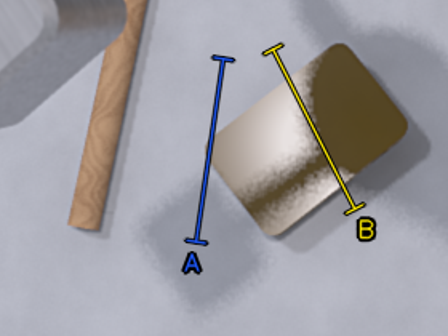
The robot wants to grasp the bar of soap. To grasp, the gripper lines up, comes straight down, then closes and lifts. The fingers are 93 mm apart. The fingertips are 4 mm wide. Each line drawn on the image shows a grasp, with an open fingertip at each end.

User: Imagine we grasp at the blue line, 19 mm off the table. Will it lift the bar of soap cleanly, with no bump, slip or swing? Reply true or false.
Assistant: false
